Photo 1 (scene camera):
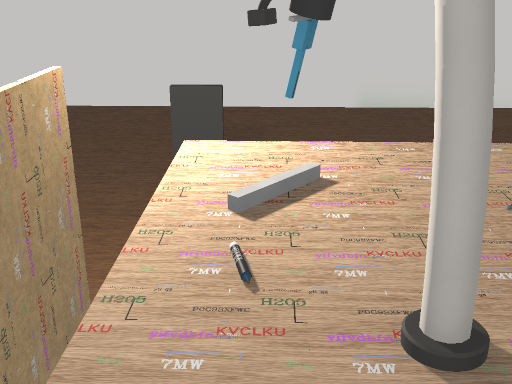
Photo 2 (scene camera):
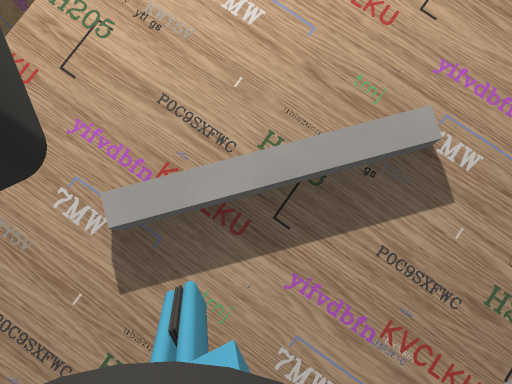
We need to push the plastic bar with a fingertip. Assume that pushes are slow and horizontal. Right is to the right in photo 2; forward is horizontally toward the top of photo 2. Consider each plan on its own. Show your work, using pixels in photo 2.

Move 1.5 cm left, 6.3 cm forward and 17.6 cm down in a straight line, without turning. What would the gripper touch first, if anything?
Path of the gripper's tip: (185, 300) to (198, 192)
Height above the table: 19.4 cm to 1.8 cm
After 17.6 cm, a finger hits the plastic bar at (202, 202).
Answer: The plastic bar

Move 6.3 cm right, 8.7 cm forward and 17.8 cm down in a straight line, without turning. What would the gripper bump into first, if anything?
Path of the gripper's tip: (185, 300) to (310, 158)
Height above the table: 19.4 cm to 1.6 cm
After 19.3 cm, a finger hits the plastic bar at (310, 170).
Answer: The plastic bar

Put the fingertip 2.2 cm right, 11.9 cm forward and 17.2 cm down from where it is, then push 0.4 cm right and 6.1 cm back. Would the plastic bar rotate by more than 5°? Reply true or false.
Center of mass: (271, 169)
Path: (251, 112) to (256, 198)
Looking along the push, its line passes 1.2 cm right of the center of mass.
Pushing on the right turns it counterclockwise.
Answer: true

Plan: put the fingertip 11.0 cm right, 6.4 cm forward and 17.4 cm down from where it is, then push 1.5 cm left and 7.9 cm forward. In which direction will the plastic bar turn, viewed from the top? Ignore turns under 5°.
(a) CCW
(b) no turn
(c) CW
Center of mass: (271, 169)
Path: (378, 190) to (354, 80)
Looking along the push, its line passes 7.0 cm right of the center of mass.
Pushing on the right turns it counterclockwise.
Answer: a

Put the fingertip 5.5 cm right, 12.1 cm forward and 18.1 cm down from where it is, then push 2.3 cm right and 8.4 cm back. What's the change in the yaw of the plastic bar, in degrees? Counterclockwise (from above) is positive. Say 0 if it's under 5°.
Center of mass: (271, 169)
Path: (298, 113) to (332, 229)
Looking along the push, its line passes 2.9 cm left of the center of mass.
Pushing on the left turns it clockwise.
Answer: -34

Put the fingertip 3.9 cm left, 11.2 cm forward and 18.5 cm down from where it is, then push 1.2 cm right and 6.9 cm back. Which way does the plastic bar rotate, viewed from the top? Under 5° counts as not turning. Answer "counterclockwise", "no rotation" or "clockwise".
Center of mass: (271, 169)
Path: (167, 126) to (182, 222)
Looking along the push, its line passes 6.9 cm right of the center of mass.
Pushing on the right turns it counterclockwise.
Answer: counterclockwise
